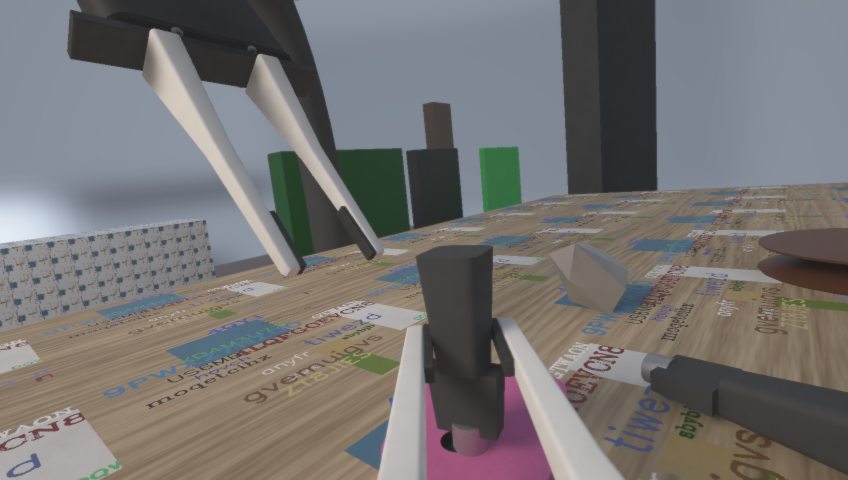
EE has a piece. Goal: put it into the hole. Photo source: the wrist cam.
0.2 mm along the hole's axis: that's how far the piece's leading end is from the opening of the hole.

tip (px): (471, 445)
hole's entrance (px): (458, 440)
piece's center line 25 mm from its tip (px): (465, 368)
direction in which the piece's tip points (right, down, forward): [0.10, 0.98, 0.16]
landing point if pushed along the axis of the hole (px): (471, 445)
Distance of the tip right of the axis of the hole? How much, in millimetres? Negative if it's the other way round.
+4
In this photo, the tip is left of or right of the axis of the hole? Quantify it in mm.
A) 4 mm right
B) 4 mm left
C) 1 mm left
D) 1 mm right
A
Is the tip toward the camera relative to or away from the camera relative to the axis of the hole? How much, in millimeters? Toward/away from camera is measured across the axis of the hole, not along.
3 mm toward
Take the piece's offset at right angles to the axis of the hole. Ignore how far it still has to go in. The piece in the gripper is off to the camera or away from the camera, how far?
To the camera, 3 mm.
